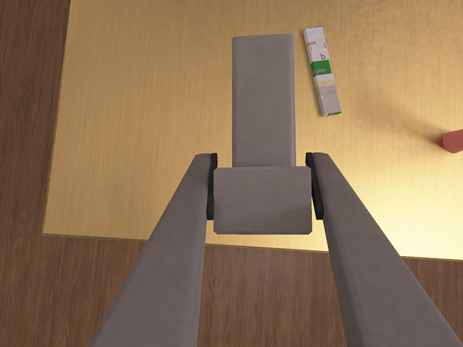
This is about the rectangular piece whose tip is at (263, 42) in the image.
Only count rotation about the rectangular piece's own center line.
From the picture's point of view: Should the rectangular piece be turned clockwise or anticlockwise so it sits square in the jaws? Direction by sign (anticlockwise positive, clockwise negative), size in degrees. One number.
-6
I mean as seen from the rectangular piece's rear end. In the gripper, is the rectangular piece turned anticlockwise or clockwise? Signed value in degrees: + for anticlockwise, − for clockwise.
6
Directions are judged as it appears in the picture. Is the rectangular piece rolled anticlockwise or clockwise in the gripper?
anticlockwise
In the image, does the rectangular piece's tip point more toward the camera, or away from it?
away
